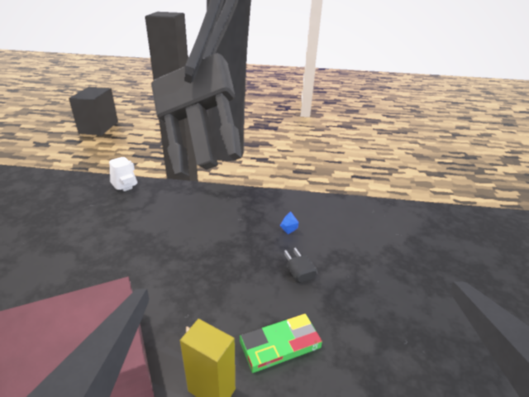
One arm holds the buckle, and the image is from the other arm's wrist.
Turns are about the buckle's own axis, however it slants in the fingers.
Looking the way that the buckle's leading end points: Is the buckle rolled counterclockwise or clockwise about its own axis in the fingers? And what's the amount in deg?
Clockwise, 32°
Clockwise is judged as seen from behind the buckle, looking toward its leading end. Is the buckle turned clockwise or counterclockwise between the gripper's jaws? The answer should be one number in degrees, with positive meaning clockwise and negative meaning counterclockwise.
32
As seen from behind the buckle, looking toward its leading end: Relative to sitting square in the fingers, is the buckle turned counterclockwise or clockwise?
Clockwise
